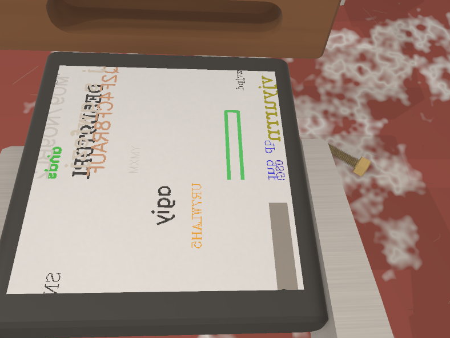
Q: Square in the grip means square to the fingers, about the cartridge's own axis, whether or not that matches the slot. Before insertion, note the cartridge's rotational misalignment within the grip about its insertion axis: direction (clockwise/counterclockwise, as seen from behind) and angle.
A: Clockwise, 4°

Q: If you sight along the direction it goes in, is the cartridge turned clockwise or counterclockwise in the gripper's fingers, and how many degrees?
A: Clockwise, 4 degrees

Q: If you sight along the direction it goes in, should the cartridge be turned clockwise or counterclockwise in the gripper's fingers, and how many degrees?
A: Counterclockwise, 4 degrees

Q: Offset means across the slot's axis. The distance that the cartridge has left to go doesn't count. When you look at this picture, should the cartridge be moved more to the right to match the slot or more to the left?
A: left

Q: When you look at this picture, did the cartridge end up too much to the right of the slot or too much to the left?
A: right

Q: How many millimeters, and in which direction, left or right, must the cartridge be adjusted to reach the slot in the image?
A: 1 mm, left
